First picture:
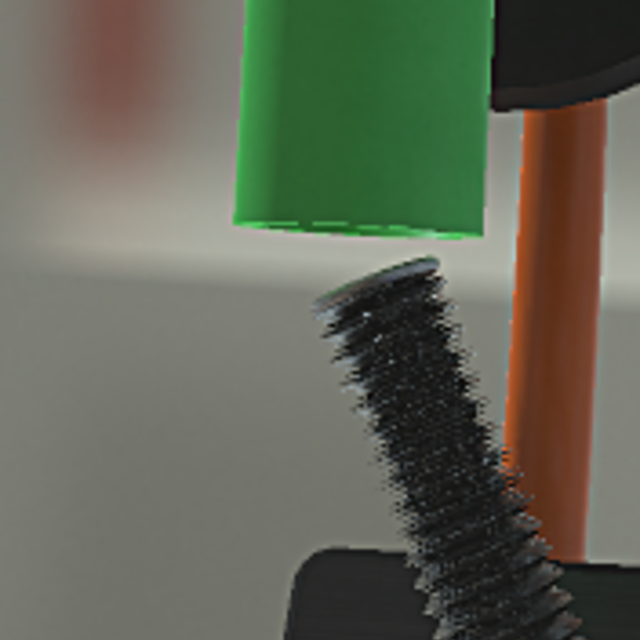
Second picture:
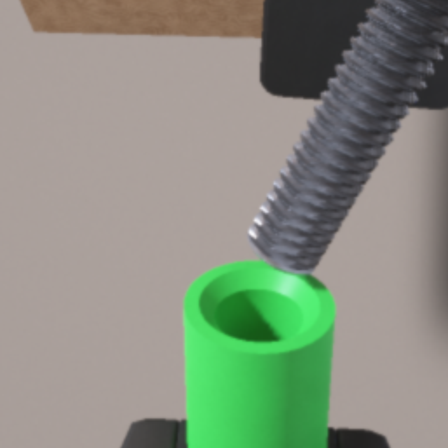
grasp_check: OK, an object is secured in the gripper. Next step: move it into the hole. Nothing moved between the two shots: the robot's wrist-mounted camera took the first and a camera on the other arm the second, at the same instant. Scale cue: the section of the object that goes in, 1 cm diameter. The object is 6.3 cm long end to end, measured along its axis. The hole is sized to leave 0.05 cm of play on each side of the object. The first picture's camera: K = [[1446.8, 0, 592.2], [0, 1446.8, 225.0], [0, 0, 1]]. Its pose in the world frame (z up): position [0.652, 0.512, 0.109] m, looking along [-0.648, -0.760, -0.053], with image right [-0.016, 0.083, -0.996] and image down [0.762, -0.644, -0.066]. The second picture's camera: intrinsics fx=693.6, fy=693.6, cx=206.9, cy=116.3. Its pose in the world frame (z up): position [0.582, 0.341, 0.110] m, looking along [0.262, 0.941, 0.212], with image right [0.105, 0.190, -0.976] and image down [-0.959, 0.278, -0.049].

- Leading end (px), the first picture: (373, 280)
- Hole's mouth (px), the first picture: (359, 231)
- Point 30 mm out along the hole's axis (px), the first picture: (337, 638)
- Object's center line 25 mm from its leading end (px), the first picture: (503, 616)
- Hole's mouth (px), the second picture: (259, 302)
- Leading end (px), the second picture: (280, 251)
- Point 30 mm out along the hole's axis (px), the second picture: (263, 66)
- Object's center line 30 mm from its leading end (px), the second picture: (398, 44)
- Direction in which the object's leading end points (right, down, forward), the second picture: [-0.40, 0.84, 0.37]
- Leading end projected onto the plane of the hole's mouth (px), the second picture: (279, 276)
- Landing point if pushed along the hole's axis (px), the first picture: (376, 228)

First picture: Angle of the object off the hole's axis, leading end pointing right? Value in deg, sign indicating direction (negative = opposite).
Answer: -24

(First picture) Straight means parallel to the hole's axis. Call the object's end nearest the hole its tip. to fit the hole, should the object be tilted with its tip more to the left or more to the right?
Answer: right

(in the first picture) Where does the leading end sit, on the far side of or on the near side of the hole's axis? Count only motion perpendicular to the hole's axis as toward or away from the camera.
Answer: Near side

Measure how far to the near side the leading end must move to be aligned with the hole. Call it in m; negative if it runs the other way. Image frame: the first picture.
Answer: -0.006

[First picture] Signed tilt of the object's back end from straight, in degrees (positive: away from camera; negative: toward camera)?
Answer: -6°

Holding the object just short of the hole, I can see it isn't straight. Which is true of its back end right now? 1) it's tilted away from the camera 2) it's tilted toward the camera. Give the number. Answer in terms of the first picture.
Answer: 2
